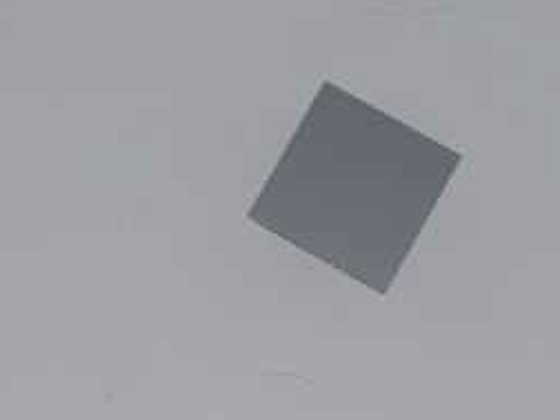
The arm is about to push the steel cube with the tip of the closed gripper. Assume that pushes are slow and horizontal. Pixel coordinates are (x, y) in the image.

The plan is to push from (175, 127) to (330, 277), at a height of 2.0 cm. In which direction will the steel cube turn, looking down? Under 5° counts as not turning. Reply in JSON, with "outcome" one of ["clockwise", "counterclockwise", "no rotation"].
{"outcome": "counterclockwise"}
